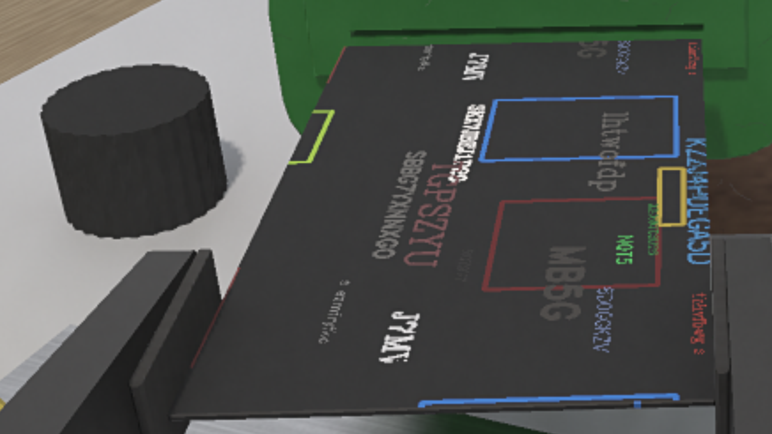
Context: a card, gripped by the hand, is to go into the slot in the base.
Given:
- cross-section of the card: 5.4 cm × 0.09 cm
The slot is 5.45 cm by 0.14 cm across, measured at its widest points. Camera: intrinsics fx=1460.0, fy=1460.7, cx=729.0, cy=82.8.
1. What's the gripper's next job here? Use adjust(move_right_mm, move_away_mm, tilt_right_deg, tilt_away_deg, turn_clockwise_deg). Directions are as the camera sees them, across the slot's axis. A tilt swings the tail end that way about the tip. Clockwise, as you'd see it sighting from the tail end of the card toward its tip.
adjust(0.0, 0.0, 0, 0, 0)
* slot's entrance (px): (527, 31)
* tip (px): (523, 44)
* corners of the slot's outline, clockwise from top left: (356, 30), (697, 24), (697, 32), (357, 38)
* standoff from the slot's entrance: 4.9 mm
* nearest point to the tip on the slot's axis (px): (524, 44)
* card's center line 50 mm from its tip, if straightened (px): (482, 219)
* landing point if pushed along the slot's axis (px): (527, 31)
